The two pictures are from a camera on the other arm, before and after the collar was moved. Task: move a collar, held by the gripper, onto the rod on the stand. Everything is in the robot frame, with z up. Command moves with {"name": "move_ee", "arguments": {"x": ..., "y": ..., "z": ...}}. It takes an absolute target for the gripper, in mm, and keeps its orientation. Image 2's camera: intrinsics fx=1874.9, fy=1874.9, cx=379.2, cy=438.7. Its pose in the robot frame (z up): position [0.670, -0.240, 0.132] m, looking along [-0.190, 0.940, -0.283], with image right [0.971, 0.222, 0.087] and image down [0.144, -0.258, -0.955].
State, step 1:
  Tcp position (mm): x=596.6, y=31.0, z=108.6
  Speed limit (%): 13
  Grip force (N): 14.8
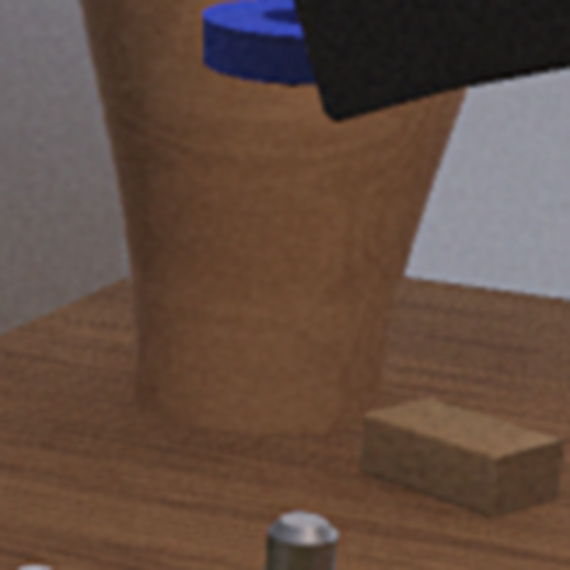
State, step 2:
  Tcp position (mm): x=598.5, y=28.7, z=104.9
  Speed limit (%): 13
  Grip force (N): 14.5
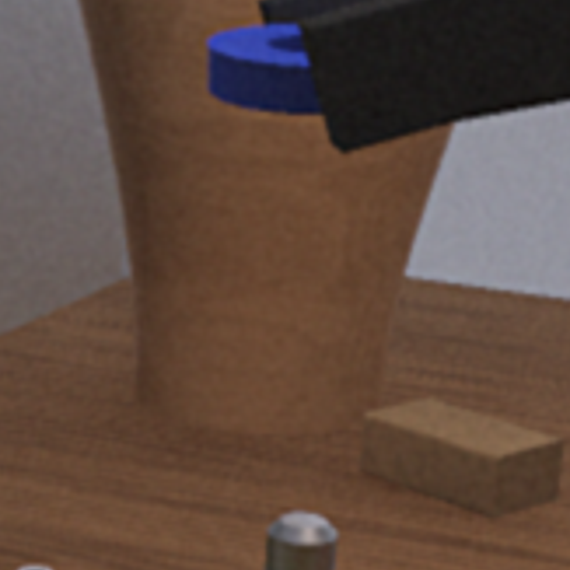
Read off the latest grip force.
14.5 N

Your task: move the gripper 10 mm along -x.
{"name": "move_ee", "arguments": {"x": 588.5, "y": 28.7, "z": 104.9}}

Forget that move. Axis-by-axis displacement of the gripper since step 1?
x=1.9, y=-2.3, z=-3.7

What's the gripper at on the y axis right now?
28.7
